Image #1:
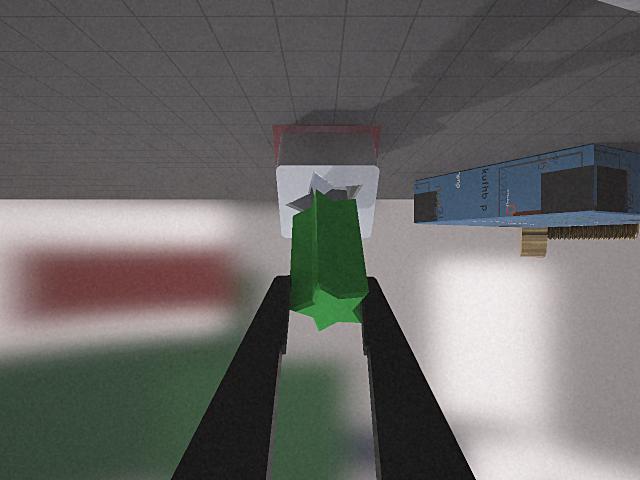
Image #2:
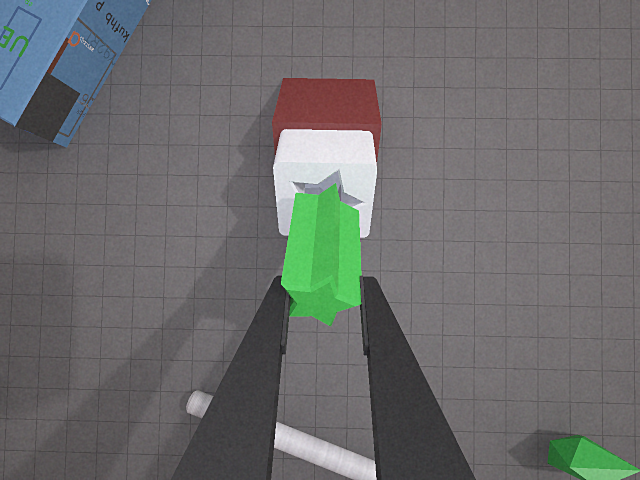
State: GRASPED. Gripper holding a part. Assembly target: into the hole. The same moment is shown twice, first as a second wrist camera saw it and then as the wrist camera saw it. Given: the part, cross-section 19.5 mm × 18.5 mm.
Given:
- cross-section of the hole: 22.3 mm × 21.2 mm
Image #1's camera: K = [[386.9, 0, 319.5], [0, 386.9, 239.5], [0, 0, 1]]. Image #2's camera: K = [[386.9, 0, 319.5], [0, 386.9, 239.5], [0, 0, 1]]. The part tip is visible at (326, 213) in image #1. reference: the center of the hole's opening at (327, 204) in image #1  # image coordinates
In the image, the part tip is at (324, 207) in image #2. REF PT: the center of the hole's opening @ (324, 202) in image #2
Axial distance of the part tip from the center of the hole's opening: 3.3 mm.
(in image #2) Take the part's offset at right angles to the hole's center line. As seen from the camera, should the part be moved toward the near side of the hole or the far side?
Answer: far
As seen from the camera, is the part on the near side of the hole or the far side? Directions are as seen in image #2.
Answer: near
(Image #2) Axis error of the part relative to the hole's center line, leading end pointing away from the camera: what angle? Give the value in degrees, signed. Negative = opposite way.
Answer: 0
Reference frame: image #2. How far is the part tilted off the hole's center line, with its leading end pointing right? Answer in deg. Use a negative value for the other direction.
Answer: 1
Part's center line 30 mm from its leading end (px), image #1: (330, 292)
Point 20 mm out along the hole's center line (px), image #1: (328, 251)
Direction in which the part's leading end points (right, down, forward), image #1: [-0.02, -0.69, 0.72]
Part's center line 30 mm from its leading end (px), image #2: (319, 285)
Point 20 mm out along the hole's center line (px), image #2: (322, 249)
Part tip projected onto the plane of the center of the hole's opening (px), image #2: (324, 201)
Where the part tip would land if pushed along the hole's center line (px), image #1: (326, 206)
